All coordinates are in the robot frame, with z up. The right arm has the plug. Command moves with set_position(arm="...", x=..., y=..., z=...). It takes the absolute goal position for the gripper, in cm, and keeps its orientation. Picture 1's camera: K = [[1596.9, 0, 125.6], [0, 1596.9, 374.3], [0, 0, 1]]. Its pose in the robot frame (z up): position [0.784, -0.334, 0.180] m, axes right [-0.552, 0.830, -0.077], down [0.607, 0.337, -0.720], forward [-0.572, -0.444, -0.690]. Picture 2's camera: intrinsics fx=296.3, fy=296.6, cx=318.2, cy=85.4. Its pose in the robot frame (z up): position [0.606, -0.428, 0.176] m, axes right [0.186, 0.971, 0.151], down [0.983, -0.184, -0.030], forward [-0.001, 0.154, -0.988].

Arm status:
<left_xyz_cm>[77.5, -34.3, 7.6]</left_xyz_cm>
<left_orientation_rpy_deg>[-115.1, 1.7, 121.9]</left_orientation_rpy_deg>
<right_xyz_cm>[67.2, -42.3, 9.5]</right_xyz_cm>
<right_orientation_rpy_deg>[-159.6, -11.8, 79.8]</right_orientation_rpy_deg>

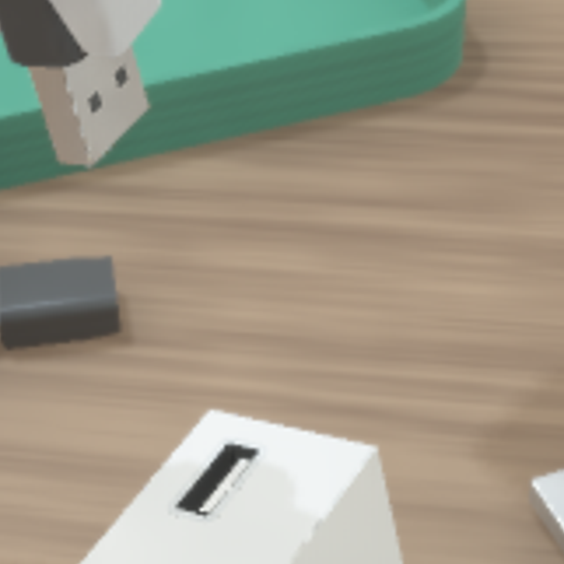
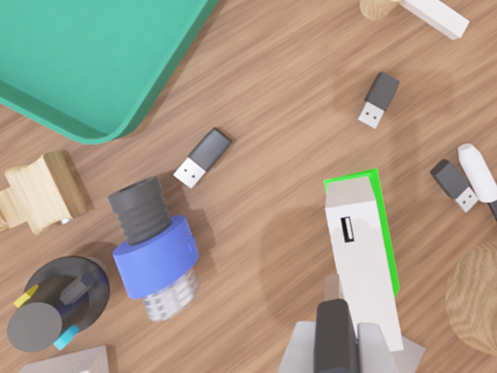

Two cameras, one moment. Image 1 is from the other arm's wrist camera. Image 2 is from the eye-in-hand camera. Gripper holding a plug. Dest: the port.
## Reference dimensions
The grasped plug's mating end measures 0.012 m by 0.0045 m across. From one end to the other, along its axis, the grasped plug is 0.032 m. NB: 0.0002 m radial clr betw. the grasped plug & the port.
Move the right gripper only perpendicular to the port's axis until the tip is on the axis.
set_position(arm="right", x=67.5, y=-41.9, z=9.6)

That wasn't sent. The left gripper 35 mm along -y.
set_position(arm="left", x=77.5, y=-37.8, z=7.6)
